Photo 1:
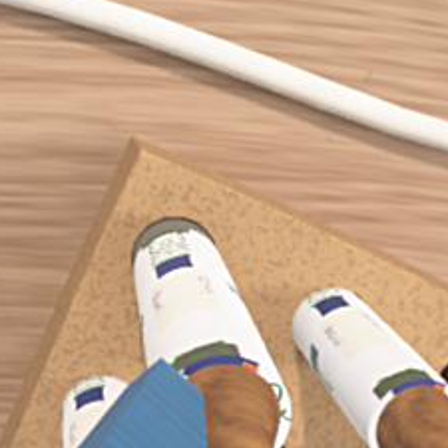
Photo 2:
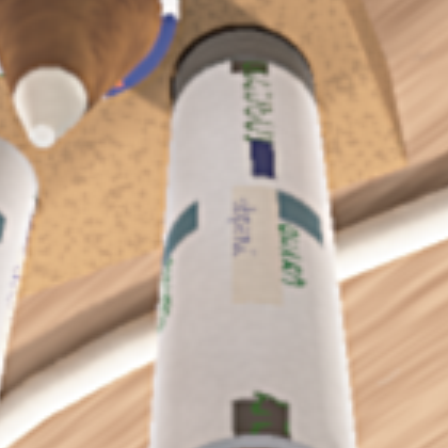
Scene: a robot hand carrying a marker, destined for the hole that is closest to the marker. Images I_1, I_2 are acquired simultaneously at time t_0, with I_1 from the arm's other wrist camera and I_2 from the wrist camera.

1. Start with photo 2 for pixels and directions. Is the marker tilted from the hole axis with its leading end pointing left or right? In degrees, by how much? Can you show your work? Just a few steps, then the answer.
Leading end at (244, 90)
50 mm back along its center line: (251, 365)
If it were straight, that would be at (248, 385)
The difference has a component of 2.7 px right
At about 13.21 px/mm, that's 2.7 / 13.21 = 0.2 mm
Its back end leans asin(0.2 / 50) = 0° that way
Answer: 0°

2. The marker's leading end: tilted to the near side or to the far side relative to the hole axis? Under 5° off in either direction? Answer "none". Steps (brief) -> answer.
Leading end at (244, 90)
50 mm back along its center line: (251, 365)
If it were straight, that would be at (248, 385)
The difference has a component of 19.7 px to the near side
At about 10.5 px/mm, that's 19.7 / 10.5 = 1.9 mm
Its back end leans asin(1.9 / 50) = 2° that way, so its leading end points to the far side
Answer: none
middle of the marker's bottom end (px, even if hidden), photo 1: (173, 258)
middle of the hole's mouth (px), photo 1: (174, 258)
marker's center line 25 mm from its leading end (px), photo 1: (186, 300)
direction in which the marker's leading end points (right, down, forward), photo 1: [-0.07, -0.44, 0.90]
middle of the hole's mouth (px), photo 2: (241, 89)
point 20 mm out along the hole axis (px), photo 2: (243, 184)
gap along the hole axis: 0.4 mm
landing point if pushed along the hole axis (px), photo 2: (244, 89)
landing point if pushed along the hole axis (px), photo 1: (173, 257)
